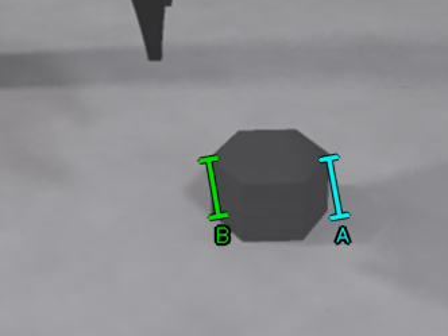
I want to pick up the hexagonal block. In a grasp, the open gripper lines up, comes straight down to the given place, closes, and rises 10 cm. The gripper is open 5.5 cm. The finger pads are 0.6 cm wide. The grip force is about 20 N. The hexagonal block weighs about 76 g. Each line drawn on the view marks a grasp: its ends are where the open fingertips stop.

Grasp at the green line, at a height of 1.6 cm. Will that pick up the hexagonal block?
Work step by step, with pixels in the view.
Open fingertips: (208, 159) and (218, 216)
Way in: clear.
The fingers overlap it by 1.9 cm from their tips.
They only catch its edge, so the first finger pushes it aside.
Answer: No
